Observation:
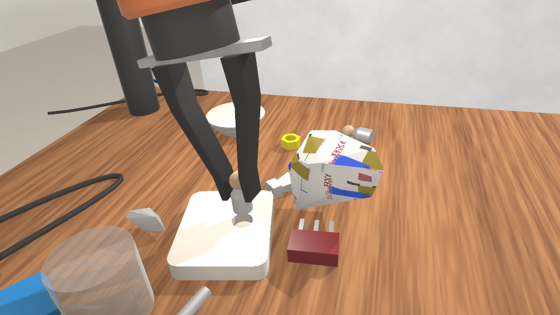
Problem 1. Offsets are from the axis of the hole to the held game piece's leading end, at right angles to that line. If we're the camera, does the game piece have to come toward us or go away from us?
toward us

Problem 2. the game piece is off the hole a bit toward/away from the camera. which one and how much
away, 3 mm

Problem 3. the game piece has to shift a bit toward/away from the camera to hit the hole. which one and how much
toward, 3 mm

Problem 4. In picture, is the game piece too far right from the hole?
Yes

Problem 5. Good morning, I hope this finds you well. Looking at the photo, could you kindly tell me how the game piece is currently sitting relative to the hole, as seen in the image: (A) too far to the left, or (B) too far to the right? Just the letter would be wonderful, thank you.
B

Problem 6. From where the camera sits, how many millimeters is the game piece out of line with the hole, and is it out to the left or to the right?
2 mm, to the right
